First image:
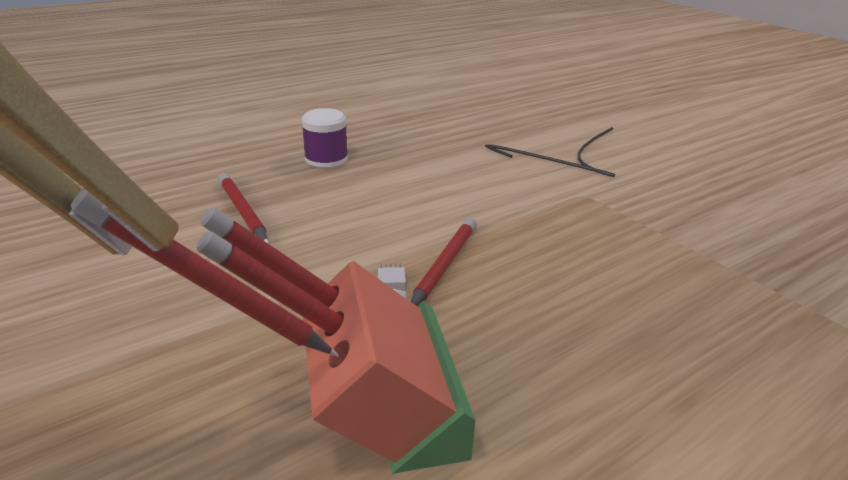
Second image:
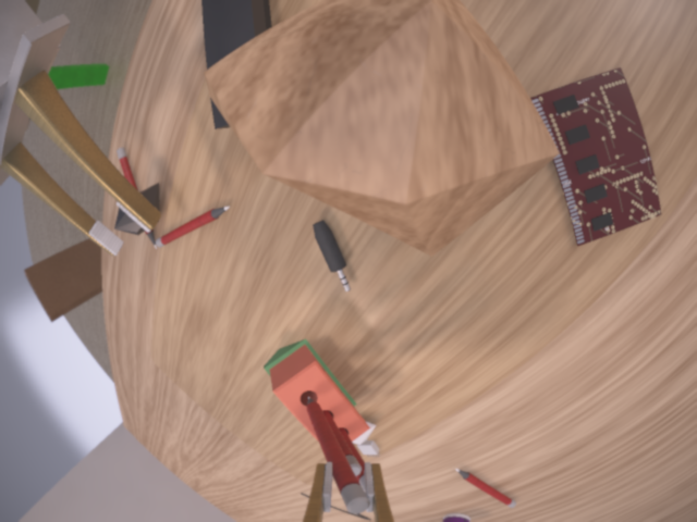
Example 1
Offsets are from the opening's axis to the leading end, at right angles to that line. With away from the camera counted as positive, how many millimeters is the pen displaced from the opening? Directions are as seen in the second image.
-0.8 mm
